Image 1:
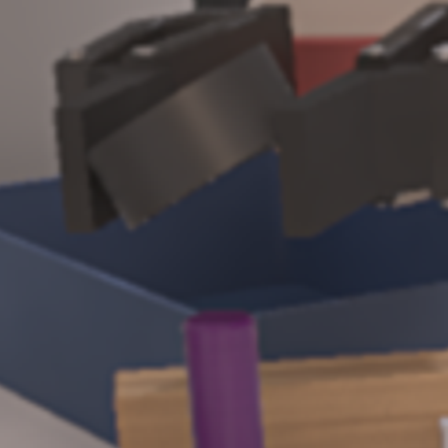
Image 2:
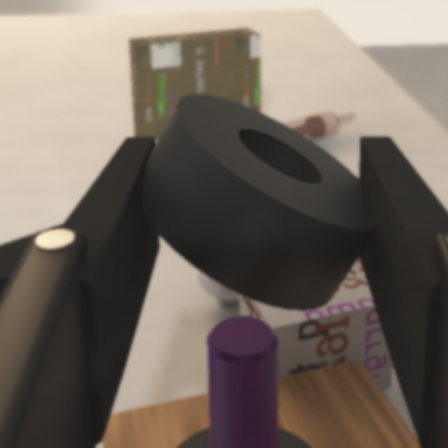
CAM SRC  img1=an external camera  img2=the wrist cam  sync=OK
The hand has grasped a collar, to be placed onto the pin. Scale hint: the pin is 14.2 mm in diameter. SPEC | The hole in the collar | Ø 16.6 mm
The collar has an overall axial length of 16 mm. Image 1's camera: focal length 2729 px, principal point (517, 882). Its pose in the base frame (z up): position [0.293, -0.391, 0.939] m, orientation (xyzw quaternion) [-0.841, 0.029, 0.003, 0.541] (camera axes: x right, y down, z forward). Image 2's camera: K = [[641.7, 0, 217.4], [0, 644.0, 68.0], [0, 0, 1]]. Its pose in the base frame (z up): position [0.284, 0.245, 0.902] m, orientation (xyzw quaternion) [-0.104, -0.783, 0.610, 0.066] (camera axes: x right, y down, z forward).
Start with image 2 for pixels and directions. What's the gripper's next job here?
Tilt the collar's rear end 28.9° left, pivoting on its leading end. Move the collar 5 mm away from the camera. Then guide it straight on.
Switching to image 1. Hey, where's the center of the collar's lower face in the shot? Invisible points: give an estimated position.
(219, 175)
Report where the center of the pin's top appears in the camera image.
(218, 317)
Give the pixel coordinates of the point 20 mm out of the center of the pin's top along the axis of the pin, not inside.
(209, 212)
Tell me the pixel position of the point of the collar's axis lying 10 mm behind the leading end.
(191, 128)
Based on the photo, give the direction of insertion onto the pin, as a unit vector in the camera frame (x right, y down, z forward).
[0.04, 0.91, 0.41]
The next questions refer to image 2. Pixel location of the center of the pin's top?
(242, 334)
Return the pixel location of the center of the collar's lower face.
(236, 229)
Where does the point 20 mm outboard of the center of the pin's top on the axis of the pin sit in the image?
(240, 243)
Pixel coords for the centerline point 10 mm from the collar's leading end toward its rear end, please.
(263, 184)
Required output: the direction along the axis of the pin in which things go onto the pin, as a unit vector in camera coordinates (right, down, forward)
[0.02, 0.97, 0.25]
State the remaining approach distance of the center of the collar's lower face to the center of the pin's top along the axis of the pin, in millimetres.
26 mm
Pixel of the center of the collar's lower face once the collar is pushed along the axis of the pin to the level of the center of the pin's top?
(238, 353)
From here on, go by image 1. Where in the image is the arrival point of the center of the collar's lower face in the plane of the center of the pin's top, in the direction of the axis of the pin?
(230, 310)
